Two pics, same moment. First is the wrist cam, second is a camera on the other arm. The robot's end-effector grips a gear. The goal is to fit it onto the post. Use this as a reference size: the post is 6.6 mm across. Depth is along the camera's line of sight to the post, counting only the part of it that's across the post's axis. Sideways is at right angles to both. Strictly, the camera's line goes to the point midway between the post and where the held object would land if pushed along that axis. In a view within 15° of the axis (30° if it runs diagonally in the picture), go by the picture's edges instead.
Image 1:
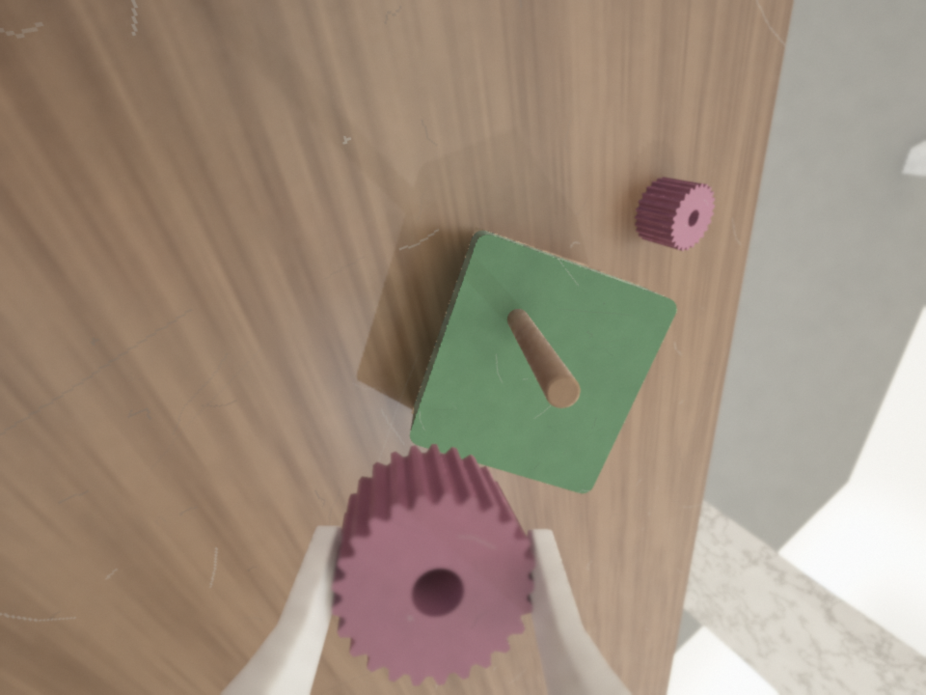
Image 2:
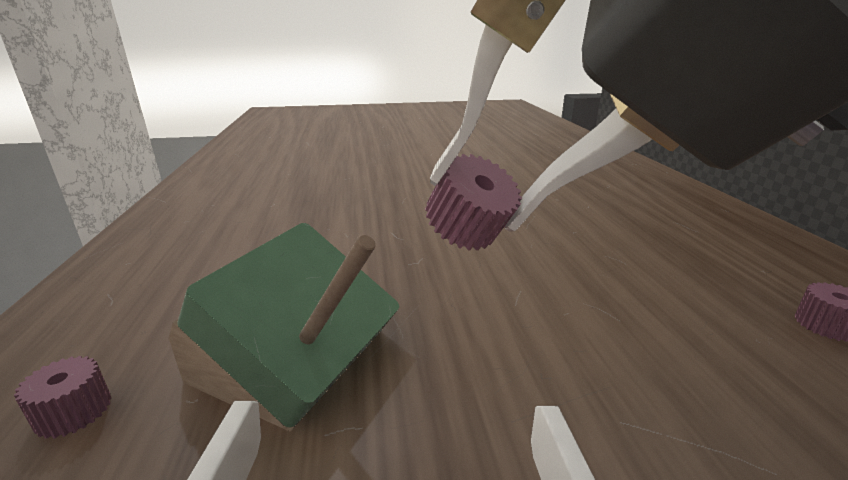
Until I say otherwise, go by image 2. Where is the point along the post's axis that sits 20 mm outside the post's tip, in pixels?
(394, 198)
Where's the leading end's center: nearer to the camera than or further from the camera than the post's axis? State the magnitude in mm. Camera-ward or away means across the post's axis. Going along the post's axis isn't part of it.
further, 20.9 mm
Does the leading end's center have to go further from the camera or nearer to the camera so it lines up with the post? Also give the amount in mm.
nearer, 20.9 mm
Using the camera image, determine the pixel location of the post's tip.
(367, 241)
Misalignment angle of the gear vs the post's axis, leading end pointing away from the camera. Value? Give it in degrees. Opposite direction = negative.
9
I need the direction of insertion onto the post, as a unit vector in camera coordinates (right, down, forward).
[-0.48, 0.65, 0.59]
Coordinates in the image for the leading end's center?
(461, 219)
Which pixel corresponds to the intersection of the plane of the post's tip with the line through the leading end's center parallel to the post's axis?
(439, 247)
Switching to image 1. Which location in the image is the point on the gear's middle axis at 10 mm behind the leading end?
(432, 556)
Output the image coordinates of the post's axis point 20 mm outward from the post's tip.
(594, 443)
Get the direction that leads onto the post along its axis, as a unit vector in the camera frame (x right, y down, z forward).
[-0.03, -0.28, 0.96]
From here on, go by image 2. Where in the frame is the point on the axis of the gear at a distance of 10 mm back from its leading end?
(473, 200)
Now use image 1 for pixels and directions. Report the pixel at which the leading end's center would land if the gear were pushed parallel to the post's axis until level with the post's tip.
(429, 474)
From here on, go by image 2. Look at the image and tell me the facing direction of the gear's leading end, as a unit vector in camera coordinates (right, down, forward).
[-0.35, 0.62, 0.71]
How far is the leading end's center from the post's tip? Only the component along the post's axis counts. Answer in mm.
14.8 mm
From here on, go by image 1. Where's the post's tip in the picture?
(563, 392)
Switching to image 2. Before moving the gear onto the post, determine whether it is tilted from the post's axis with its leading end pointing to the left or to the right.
right
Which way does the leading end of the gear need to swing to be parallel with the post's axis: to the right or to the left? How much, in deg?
left, 5°
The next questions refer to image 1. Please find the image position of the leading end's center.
(426, 522)
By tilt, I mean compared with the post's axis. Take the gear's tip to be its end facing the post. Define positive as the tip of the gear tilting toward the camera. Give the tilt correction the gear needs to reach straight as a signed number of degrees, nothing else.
6
